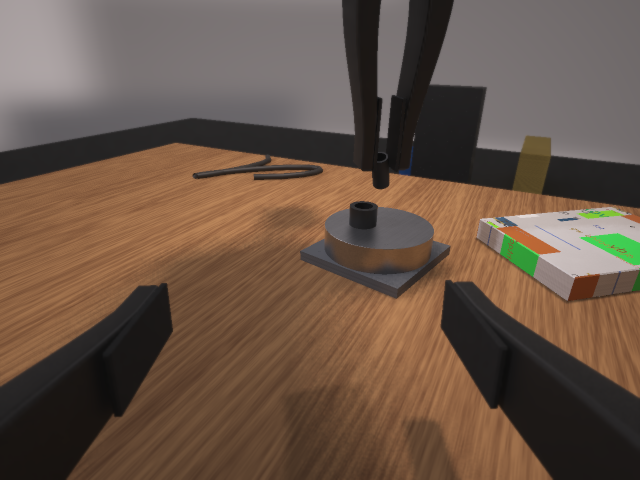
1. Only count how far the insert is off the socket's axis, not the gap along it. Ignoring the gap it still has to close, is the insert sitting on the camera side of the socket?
No
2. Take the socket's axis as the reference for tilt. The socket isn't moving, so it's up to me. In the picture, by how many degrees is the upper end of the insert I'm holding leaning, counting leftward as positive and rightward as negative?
6°
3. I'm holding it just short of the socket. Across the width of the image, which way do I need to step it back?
To the left.
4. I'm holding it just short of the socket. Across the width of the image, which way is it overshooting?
To the right.
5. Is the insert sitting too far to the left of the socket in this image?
No
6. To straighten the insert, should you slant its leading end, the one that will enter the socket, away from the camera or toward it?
toward
